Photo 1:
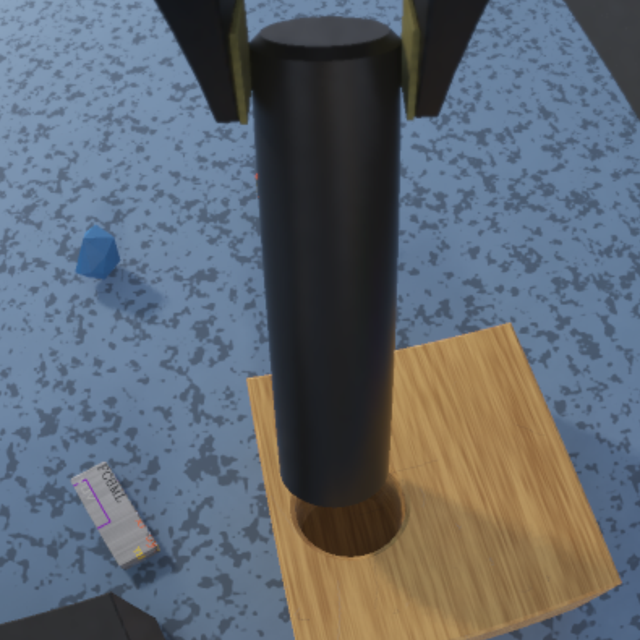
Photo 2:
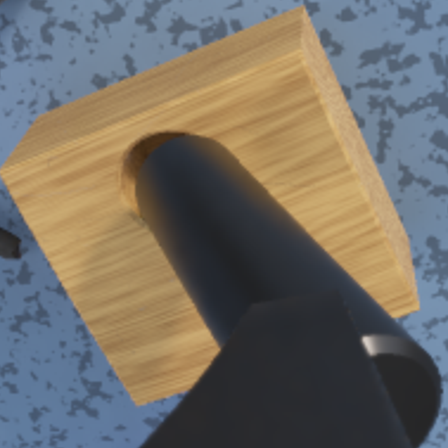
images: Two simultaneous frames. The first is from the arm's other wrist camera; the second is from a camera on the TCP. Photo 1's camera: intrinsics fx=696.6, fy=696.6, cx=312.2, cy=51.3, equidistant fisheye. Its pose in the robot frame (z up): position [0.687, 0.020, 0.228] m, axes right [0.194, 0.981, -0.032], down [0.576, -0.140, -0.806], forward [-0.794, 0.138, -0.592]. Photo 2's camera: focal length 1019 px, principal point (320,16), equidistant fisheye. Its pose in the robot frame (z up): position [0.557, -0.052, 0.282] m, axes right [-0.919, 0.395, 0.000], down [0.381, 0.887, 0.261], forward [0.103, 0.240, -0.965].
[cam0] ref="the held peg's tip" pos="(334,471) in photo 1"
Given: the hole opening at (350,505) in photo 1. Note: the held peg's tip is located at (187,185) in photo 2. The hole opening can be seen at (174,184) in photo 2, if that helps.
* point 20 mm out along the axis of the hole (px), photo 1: (351,482)
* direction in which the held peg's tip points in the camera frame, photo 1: [0.03, 0.97, 0.26]
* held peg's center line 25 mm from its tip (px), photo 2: (214,221)
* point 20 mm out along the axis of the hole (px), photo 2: (163,219)
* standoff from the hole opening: 11.4 mm
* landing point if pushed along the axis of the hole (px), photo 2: (192,166)
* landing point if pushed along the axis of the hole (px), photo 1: (334,485)
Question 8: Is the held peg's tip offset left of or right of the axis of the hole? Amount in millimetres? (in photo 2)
3.2 mm right
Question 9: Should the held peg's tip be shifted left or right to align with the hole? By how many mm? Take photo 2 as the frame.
3.2 mm left
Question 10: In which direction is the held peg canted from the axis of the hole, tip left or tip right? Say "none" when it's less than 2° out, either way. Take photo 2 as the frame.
left
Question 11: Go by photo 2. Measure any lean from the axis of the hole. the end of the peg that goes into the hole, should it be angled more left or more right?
right
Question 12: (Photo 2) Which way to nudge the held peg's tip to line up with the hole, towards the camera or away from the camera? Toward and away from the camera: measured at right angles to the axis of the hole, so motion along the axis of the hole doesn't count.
away
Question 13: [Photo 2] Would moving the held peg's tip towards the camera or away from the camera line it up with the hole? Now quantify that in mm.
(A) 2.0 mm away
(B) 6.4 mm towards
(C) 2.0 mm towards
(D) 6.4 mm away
D
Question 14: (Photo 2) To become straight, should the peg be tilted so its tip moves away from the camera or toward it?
It should be tilted so its tip moves toward the camera.
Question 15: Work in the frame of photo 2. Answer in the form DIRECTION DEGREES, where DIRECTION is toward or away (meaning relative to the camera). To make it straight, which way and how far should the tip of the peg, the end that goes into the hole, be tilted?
toward 11
